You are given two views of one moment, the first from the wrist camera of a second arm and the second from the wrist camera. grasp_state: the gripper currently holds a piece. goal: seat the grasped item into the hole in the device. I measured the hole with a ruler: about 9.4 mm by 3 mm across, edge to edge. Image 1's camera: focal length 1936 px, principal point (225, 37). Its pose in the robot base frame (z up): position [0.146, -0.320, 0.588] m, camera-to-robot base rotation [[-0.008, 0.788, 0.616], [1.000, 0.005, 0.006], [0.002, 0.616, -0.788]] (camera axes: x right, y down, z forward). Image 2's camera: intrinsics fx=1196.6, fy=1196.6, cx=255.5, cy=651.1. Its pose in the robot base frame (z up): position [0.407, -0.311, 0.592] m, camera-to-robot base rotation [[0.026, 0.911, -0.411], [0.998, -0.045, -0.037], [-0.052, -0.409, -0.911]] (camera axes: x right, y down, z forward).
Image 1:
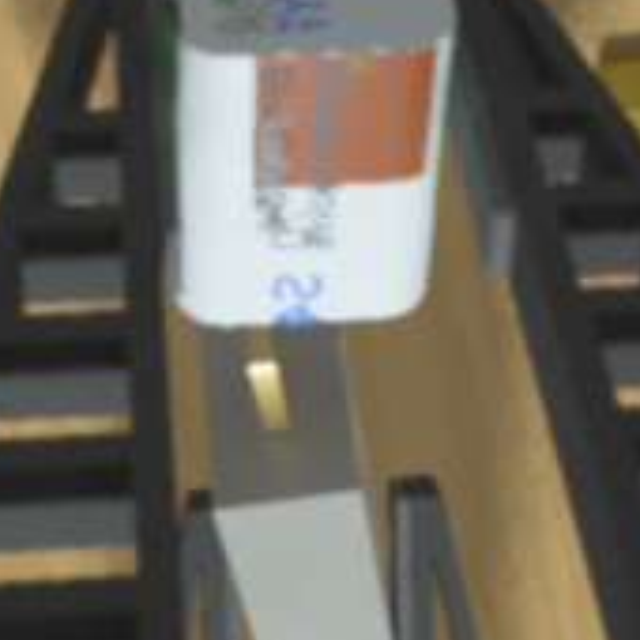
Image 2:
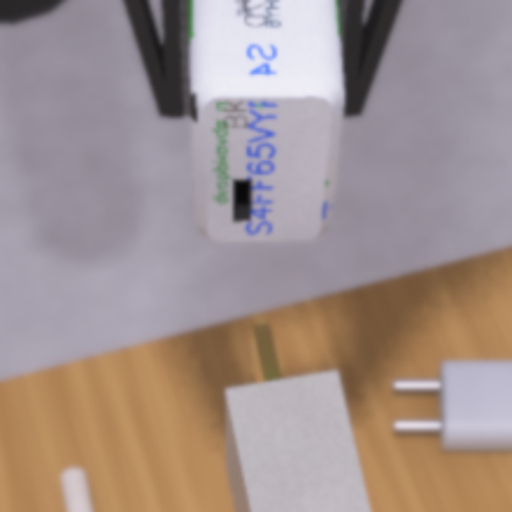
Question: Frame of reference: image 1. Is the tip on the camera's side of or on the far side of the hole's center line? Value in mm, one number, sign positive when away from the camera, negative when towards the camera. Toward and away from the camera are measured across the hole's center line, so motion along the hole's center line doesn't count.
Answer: 0
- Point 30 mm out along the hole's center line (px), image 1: (239, 359)
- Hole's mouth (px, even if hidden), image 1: (243, 153)

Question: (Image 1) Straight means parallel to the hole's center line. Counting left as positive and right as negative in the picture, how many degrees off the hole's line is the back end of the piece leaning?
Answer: -9°
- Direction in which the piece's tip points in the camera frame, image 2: [-0.19, -0.95, 0.25]
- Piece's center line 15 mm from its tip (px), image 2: (279, 430)

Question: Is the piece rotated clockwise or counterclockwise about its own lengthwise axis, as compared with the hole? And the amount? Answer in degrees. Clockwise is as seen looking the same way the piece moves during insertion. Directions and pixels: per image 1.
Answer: 0°

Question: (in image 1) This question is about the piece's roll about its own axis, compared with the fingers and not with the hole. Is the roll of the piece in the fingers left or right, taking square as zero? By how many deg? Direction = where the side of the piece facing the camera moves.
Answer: 0°

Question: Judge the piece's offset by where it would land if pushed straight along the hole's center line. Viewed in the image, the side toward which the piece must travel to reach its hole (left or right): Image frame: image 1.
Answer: Left

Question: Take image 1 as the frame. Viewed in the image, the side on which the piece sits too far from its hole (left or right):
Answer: Right
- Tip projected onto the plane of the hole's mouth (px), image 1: (263, 153)
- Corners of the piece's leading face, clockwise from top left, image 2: (252, 324), (269, 321), (266, 351), (250, 354)
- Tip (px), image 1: (258, 330)
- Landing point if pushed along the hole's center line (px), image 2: (254, 200)

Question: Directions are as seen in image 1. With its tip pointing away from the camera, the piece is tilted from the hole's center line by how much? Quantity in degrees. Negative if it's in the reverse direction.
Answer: -7
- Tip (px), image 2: (259, 338)
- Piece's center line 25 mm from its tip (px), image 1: (289, 452)
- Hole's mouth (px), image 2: (242, 200)
